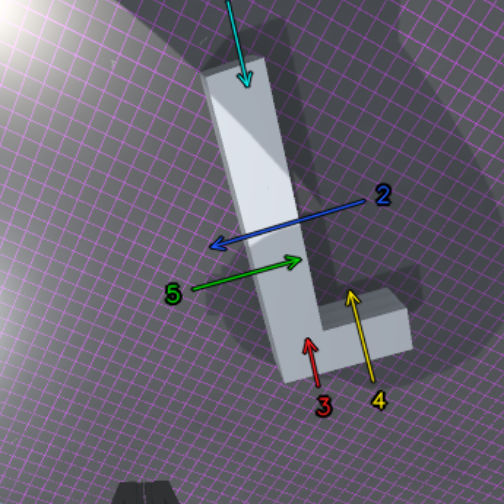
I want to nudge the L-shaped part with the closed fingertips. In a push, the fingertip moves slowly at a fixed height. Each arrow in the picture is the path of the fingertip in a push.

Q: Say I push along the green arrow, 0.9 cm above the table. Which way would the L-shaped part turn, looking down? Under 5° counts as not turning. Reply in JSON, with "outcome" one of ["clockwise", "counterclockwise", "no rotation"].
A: {"outcome": "counterclockwise"}
